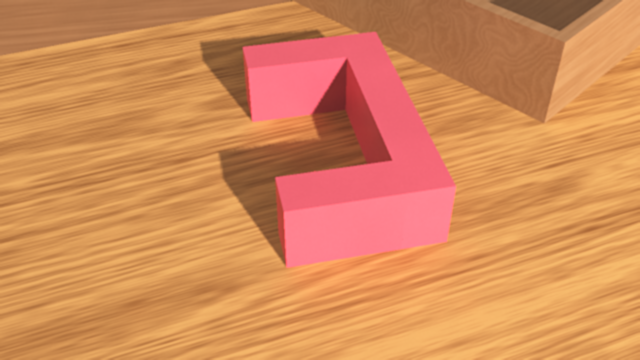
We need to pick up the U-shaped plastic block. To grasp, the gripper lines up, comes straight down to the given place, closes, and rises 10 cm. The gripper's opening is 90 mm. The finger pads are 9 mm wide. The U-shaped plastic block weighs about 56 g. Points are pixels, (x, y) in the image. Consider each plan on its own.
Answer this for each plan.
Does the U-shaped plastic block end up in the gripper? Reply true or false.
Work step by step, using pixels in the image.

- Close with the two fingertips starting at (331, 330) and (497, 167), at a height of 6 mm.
Way in: clear.
The fingers overlap it by 18 mm from their tips.
They only catch its edge, so the first finger pushes it aside.
Answer: false

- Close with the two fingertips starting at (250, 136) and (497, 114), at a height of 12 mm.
Way in: clear.
The fingers overlap it by 12 mm from their tips.
Width at the pads: 15 mm
Once gripped, the pads press on it head-on.
Weight: about 56 g
Center of mass: (355, 133), 12 mm horizontally from the middle of where it's gripped
The pads can hold that.
Answer: true
